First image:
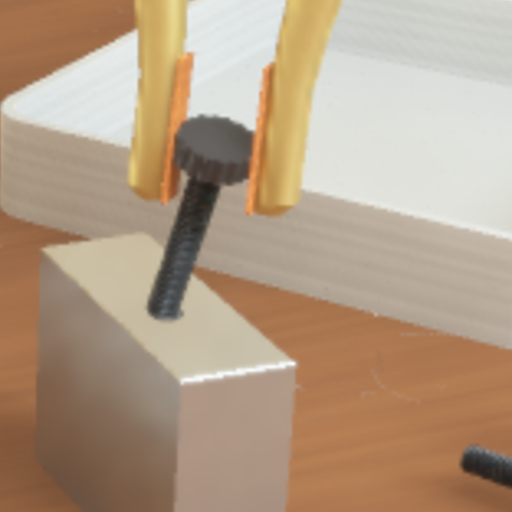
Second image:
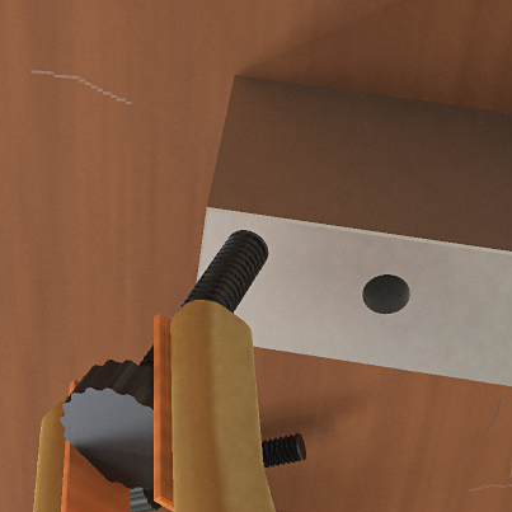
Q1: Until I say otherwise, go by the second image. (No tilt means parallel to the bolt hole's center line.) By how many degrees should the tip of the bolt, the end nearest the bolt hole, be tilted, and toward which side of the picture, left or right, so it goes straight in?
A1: 16.6° to the left

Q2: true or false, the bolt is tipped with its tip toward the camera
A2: true

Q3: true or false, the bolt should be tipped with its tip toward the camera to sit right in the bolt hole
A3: false

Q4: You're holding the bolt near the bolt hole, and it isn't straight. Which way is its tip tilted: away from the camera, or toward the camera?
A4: toward

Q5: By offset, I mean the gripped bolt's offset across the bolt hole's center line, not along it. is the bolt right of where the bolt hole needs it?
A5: no

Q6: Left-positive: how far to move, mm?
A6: -16 mm

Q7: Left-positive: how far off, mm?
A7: 16 mm

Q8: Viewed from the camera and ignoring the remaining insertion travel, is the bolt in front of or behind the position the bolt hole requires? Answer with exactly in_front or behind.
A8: in_front

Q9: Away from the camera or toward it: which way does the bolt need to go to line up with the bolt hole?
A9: away
